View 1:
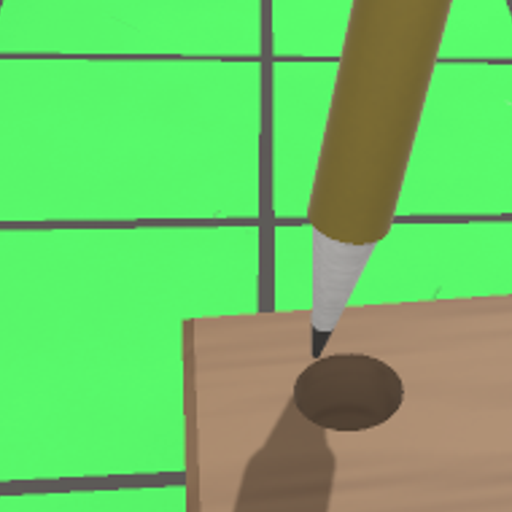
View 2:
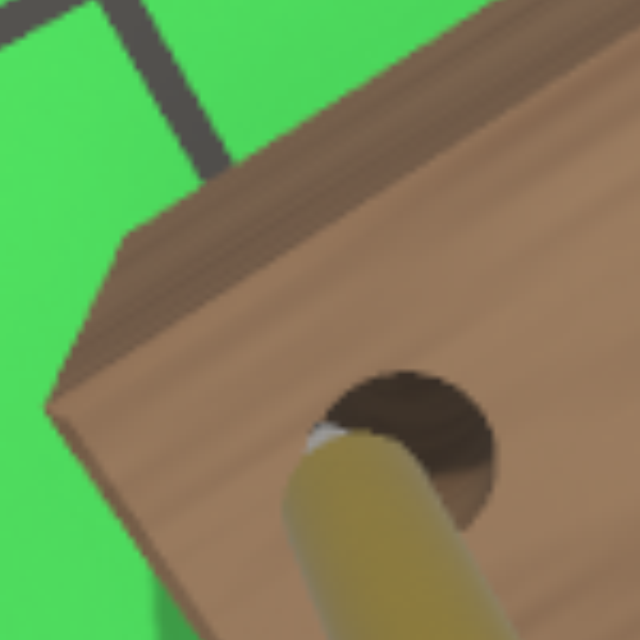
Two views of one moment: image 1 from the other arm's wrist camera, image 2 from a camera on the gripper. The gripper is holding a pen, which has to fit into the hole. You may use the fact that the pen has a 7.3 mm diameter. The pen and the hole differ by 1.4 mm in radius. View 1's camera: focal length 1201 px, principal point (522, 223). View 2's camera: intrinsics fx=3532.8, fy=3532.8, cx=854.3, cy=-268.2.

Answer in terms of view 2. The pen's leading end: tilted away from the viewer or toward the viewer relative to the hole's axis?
Away
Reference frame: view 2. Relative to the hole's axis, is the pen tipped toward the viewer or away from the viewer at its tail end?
Toward
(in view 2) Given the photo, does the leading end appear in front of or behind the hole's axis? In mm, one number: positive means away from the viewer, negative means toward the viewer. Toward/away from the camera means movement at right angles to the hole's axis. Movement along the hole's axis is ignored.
-1.5
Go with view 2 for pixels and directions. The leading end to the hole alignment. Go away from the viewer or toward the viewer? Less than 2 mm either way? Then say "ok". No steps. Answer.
ok
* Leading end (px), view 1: (315, 355)
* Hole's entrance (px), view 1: (348, 391)
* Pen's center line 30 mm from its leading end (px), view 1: (380, 88)
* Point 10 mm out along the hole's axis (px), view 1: (351, 308)
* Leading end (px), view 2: (319, 428)
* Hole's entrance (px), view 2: (404, 462)
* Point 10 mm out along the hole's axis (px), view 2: (398, 520)
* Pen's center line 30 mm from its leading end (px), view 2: (391, 578)
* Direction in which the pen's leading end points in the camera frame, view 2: [-0.26, -0.04, 0.97]
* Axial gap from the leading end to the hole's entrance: 0.7 mm
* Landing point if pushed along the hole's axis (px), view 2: (320, 424)
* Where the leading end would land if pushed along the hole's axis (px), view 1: (315, 361)
